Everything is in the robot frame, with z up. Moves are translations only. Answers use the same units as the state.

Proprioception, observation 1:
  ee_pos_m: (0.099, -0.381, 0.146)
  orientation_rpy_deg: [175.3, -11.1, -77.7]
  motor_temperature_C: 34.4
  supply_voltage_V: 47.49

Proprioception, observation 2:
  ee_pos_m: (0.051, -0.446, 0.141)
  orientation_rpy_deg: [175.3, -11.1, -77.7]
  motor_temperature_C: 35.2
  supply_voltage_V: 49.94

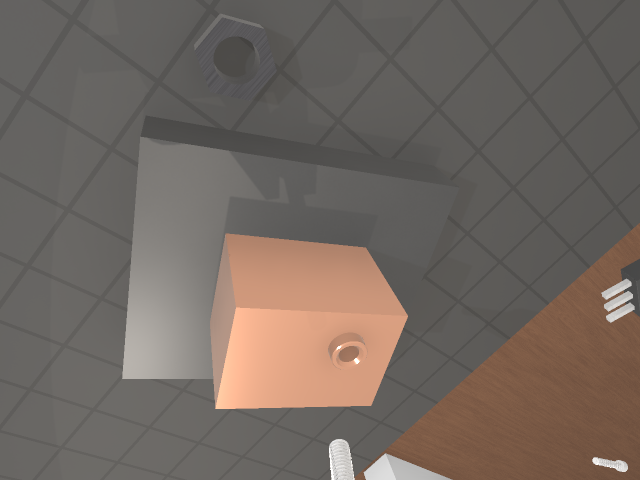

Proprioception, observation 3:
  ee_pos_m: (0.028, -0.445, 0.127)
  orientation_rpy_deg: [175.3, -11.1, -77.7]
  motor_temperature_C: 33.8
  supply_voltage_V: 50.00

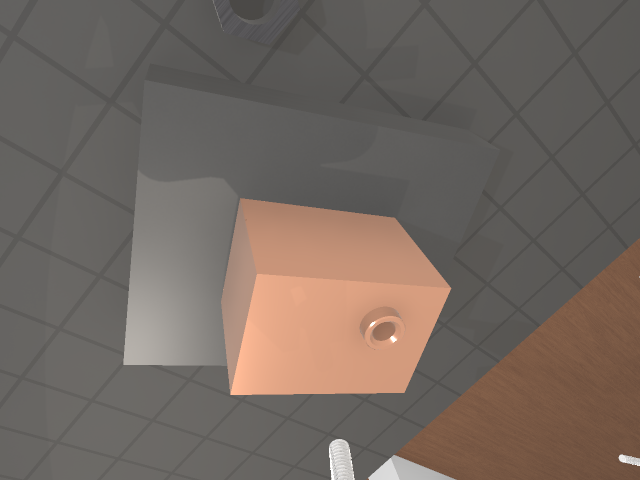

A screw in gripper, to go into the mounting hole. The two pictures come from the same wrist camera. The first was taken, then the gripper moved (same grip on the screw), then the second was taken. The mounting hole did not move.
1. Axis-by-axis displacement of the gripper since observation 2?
(-0.023, 0.001, -0.014)
